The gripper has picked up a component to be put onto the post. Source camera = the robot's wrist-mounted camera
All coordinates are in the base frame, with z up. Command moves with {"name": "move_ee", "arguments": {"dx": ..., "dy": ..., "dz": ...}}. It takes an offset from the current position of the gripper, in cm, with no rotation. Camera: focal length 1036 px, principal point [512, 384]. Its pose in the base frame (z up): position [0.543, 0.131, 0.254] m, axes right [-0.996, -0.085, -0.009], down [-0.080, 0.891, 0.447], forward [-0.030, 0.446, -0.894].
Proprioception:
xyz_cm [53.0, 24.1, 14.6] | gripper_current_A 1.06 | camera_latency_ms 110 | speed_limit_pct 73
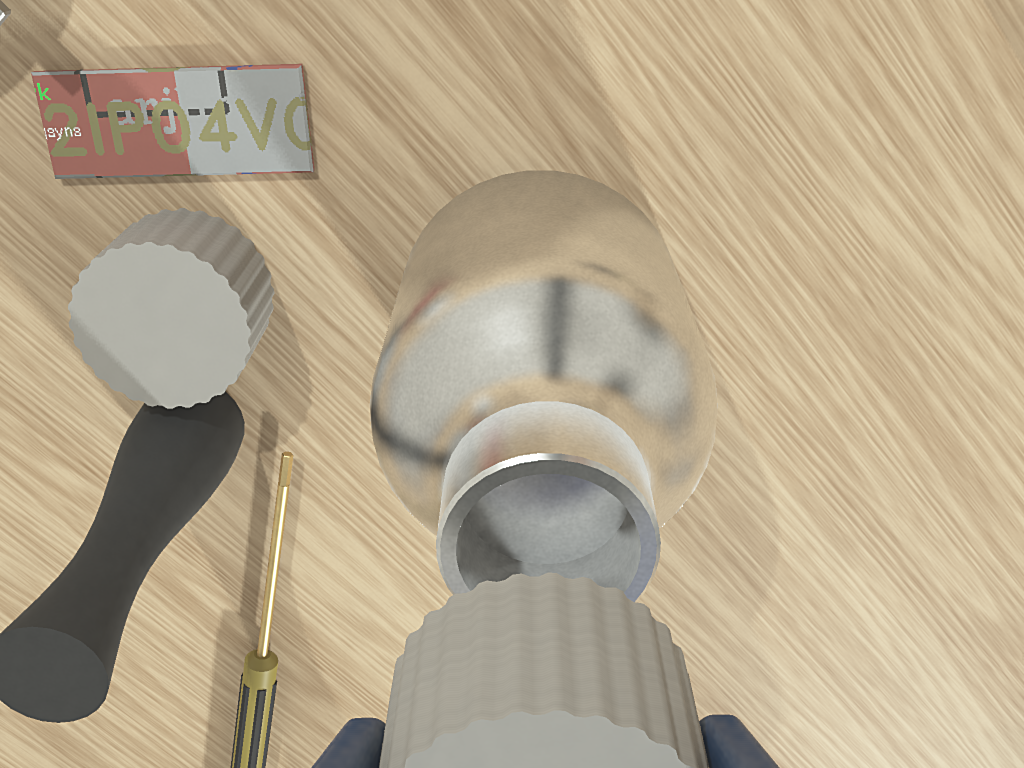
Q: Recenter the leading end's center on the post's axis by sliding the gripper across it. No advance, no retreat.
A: {"name": "move_ee", "arguments": {"dx": -0.1, "dy": -0.5, "dz": 0.0}}
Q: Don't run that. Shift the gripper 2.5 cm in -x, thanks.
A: {"name": "move_ee", "arguments": {"dx": -2.5, "dy": 0.0, "dz": 0.0}}
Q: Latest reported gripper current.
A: 1.06 A
